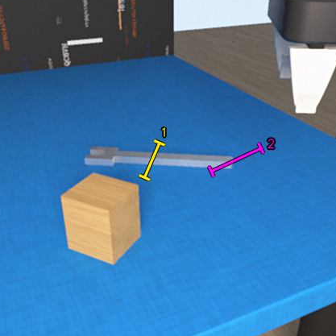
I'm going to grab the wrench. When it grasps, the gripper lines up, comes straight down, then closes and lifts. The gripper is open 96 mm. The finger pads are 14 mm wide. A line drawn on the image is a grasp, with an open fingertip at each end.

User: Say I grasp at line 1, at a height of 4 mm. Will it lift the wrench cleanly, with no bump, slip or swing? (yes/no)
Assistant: yes
